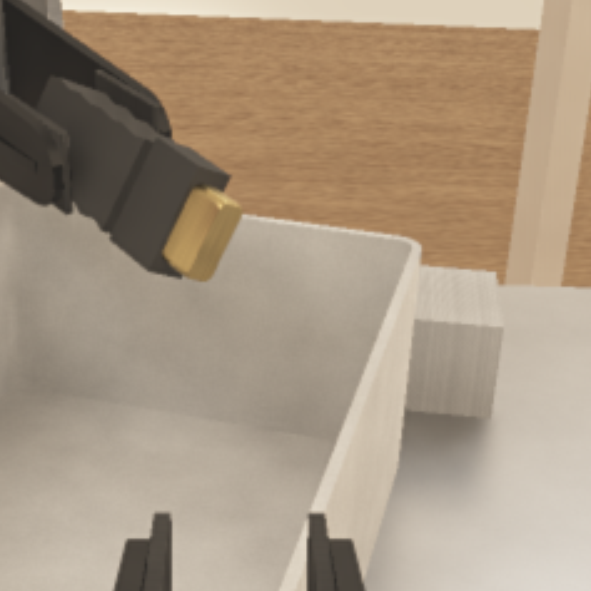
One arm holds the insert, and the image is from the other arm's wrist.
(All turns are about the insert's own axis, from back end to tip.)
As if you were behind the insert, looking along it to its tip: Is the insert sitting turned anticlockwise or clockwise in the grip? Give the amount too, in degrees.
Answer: anticlockwise, 31 deg
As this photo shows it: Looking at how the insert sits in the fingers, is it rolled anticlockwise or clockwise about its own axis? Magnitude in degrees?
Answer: clockwise, 31 deg
